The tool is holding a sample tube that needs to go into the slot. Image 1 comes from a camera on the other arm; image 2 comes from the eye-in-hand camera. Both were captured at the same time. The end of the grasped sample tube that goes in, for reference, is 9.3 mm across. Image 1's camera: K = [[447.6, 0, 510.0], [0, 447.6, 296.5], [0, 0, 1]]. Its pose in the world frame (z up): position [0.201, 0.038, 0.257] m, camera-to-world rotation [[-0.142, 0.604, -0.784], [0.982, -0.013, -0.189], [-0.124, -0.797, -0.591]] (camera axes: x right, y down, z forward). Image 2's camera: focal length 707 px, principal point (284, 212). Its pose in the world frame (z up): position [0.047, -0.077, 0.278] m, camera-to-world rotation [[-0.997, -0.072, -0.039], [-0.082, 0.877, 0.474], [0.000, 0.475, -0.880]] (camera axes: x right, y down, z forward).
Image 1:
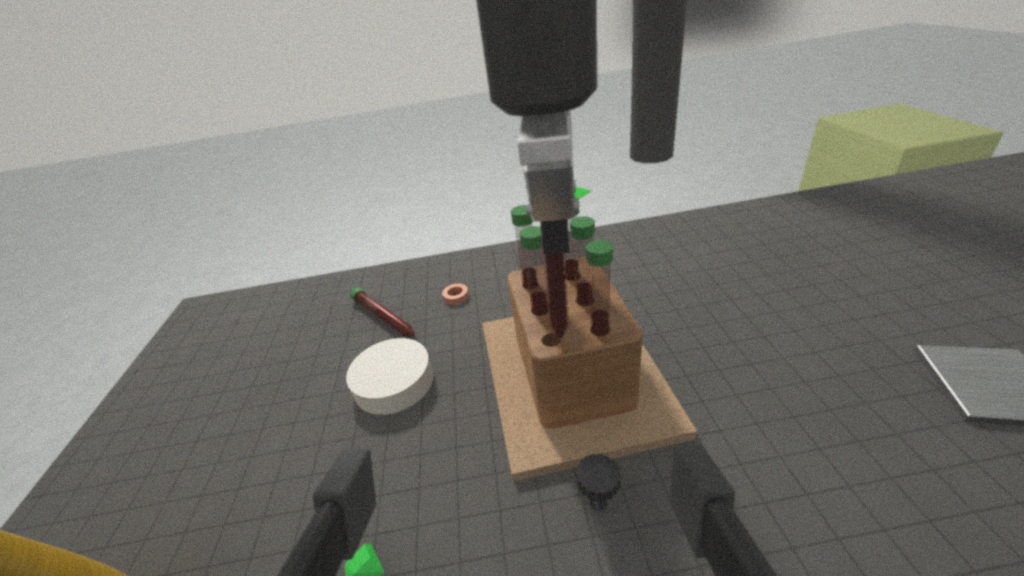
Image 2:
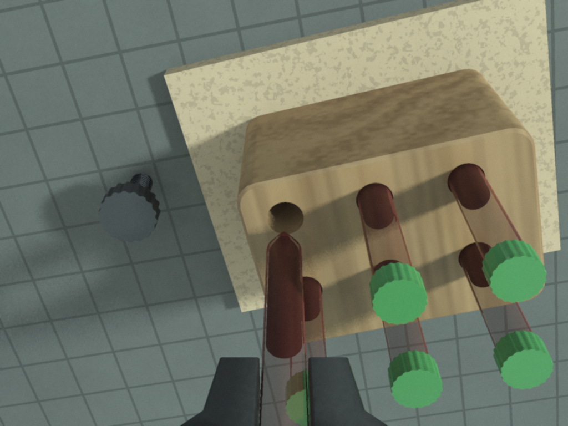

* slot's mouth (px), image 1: (551, 339)
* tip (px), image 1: (560, 337)
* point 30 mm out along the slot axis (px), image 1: (546, 290)
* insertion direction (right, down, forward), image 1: [0.12, 0.80, 0.59]
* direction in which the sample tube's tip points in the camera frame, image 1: [0.12, 0.80, 0.59]
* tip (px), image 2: (284, 235)
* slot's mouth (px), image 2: (285, 218)
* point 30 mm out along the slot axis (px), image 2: (285, 279)
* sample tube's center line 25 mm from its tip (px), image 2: (284, 286)
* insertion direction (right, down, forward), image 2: [0.00, -0.48, 0.88]
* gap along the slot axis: 1.4 mm
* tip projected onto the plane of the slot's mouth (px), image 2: (284, 232)
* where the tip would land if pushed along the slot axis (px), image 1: (560, 339)
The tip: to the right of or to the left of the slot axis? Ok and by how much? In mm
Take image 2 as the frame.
left, 0.4 mm
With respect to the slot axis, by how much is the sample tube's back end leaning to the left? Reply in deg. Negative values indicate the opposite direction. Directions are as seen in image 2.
0
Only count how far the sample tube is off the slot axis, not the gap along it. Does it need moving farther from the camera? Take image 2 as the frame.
No.
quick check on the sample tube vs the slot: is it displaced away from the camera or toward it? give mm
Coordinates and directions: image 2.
away from the camera, 4.5 mm
